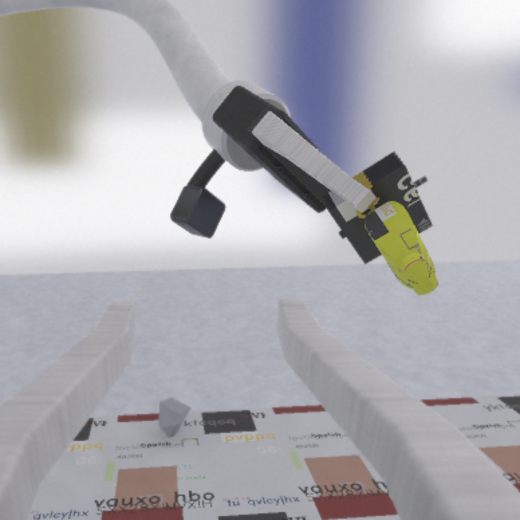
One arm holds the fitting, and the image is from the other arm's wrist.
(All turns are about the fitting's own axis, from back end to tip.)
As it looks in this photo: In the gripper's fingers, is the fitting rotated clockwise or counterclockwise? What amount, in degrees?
Clockwise, 7°

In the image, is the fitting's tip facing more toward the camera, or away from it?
Toward

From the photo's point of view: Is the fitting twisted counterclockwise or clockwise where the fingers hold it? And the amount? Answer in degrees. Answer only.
Clockwise, 7°
